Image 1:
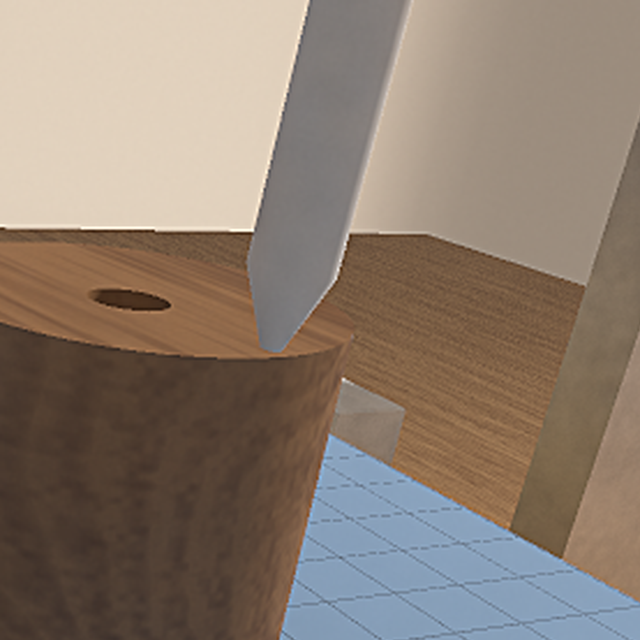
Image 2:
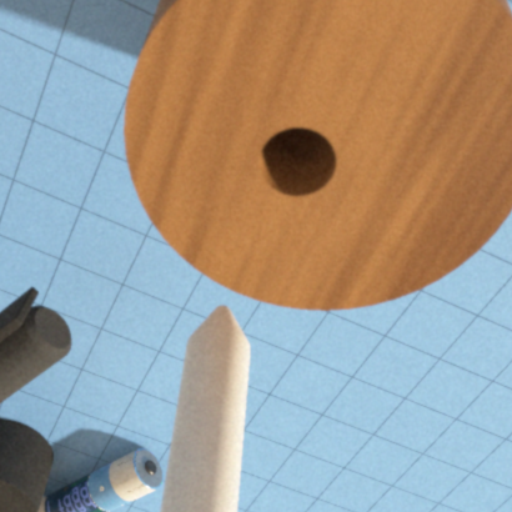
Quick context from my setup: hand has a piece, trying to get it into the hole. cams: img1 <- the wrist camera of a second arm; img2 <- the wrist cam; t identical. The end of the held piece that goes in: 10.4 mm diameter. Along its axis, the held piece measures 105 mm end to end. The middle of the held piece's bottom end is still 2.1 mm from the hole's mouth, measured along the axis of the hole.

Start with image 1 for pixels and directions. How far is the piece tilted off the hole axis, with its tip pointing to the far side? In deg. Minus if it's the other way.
1
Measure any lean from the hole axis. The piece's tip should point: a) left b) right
b
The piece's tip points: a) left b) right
a
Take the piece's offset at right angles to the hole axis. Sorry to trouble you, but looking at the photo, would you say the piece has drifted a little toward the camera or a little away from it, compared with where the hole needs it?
toward
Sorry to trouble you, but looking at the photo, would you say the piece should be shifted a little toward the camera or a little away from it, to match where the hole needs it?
away
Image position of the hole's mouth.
(128, 299)
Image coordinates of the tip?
(271, 348)
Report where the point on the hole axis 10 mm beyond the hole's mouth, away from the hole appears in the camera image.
(140, 224)
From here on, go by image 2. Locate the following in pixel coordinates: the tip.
(222, 310)
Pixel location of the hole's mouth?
(297, 162)
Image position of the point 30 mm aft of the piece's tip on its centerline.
(206, 446)
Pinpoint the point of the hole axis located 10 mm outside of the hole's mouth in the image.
(296, 198)
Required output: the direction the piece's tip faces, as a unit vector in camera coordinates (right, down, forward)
[0.08, -0.70, 0.71]
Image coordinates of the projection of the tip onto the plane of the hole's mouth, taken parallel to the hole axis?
(223, 303)
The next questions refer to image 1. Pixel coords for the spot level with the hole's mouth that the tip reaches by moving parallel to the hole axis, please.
(267, 366)
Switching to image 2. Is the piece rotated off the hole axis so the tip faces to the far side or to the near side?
near side
